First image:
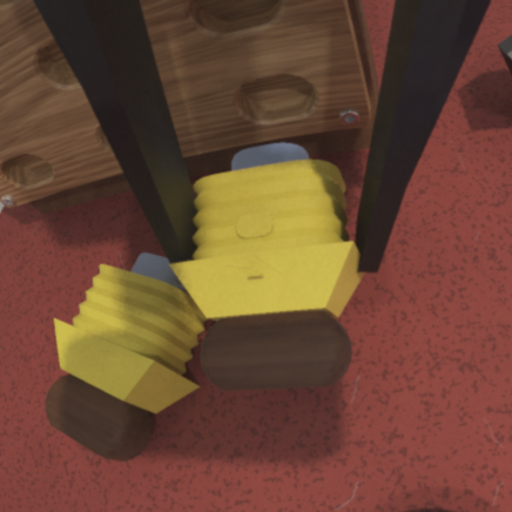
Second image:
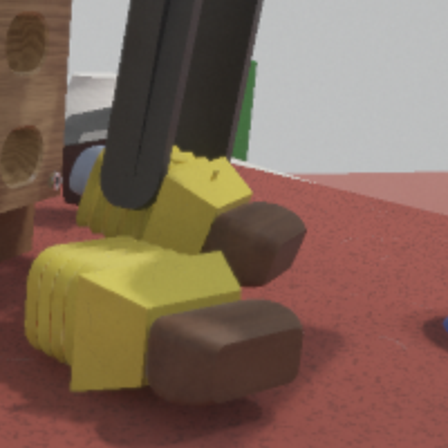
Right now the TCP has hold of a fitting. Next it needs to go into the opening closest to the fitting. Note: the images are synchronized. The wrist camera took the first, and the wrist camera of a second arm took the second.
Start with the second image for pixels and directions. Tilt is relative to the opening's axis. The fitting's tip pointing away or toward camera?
toward

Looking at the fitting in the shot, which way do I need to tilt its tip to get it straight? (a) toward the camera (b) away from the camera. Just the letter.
b

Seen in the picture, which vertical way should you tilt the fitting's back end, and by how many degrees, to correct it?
Up, 15°

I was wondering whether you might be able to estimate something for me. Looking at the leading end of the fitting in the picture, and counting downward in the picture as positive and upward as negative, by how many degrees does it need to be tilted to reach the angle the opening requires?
+15°

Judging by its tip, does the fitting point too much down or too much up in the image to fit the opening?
up

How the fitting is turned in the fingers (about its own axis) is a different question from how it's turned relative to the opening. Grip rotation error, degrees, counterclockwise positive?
+14°

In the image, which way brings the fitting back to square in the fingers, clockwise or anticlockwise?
clockwise
